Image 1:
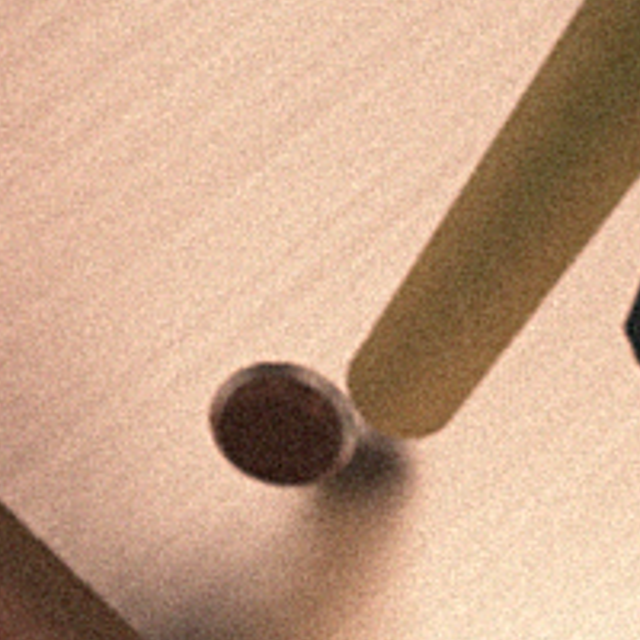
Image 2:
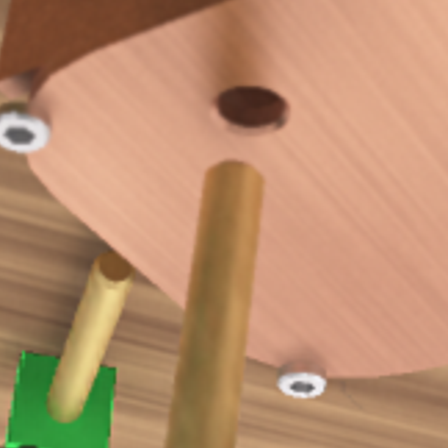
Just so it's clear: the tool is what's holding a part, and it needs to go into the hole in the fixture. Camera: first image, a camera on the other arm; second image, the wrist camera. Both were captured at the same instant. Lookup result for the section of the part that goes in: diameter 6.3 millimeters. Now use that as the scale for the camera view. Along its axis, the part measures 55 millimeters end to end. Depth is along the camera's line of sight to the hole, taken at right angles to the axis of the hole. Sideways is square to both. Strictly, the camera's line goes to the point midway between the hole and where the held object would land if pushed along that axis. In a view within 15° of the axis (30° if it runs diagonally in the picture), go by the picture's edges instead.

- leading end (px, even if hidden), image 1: (397, 394)
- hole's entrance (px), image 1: (282, 423)
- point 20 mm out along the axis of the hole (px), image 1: (360, 216)
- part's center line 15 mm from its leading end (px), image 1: (496, 254)
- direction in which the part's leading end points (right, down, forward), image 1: [-0.07, 0.43, 0.90]
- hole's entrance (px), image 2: (250, 111)
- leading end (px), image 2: (235, 172)
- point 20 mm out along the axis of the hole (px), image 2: (244, 283)
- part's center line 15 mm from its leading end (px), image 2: (218, 305)
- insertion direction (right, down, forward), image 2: [0.10, -0.71, 0.70]
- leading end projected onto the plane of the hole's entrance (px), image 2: (236, 142)
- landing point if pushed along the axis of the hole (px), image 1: (381, 430)

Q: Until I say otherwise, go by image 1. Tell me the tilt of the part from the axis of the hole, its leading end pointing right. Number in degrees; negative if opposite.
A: -6

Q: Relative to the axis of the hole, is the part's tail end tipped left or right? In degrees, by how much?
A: 6 degrees right

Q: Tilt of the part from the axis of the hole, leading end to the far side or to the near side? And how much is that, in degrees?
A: 1 degree to the far side

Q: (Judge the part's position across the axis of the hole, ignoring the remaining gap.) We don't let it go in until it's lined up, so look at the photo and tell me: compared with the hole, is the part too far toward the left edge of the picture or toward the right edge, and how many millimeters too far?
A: Toward the right edge, 5.2 mm

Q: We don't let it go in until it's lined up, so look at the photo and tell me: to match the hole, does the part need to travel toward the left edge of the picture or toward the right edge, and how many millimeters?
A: Toward the left edge, 5.2 mm
